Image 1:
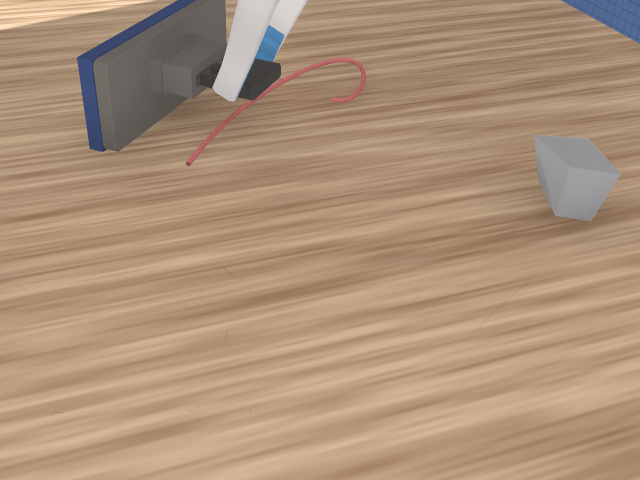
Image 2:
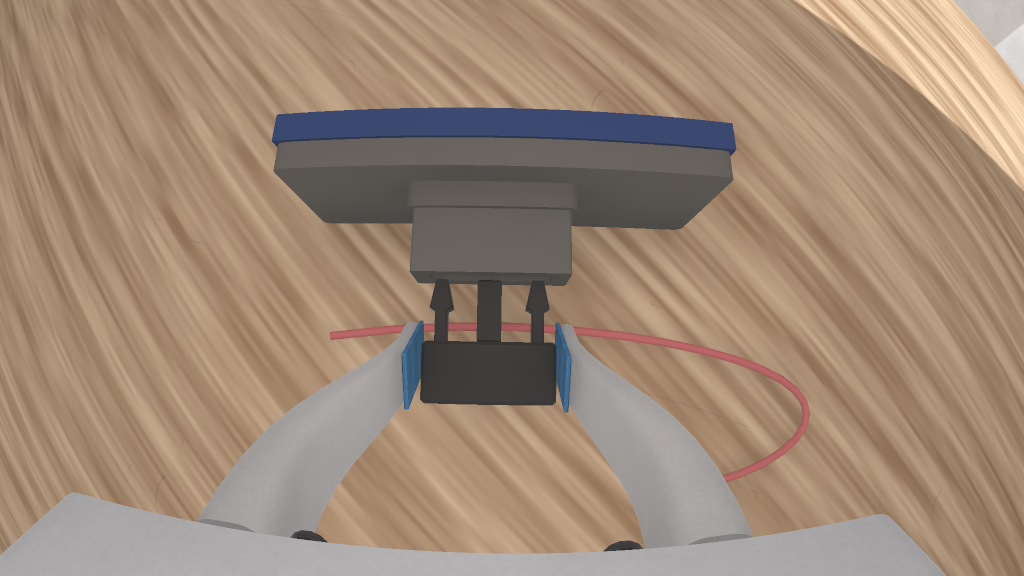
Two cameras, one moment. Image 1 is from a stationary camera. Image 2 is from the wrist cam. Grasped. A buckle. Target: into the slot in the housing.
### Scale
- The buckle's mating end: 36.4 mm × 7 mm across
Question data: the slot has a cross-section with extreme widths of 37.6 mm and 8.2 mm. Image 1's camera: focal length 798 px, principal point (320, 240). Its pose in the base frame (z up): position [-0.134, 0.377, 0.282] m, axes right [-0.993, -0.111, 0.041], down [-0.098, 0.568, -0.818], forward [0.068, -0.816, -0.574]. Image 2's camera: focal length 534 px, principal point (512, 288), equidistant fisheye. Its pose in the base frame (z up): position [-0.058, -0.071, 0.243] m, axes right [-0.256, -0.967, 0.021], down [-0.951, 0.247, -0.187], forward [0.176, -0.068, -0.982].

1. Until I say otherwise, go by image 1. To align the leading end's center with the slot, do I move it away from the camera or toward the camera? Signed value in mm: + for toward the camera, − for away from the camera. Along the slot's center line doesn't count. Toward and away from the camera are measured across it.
-0.4
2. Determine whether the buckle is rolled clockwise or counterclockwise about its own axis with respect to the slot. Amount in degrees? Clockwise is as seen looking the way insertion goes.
0 degrees
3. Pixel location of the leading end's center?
(212, 70)
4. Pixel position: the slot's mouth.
(211, 70)
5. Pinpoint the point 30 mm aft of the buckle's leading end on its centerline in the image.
(256, 79)
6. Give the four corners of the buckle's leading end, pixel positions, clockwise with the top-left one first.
(199, 74), (224, 55), (225, 66), (200, 85)
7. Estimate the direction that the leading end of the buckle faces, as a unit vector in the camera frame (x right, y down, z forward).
[-0.93, -0.25, 0.28]
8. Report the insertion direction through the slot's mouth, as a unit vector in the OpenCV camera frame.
[-0.93, -0.25, 0.28]
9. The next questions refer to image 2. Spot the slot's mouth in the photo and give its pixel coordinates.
(491, 278)
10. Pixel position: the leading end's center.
(490, 282)
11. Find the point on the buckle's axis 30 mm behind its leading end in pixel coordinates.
(488, 380)
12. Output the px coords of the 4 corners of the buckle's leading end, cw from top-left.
(435, 279), (544, 280), (542, 285), (438, 283)
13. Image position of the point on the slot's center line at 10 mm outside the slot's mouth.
(490, 310)
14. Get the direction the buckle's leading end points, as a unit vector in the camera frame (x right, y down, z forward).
[0.01, -0.98, 0.19]
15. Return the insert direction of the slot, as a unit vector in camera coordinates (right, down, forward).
[0.01, -0.98, 0.19]
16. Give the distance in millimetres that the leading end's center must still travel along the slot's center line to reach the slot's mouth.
1.2 mm
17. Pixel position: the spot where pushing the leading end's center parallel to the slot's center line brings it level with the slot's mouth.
(490, 278)
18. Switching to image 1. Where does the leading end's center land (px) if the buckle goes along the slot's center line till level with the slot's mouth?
(211, 69)
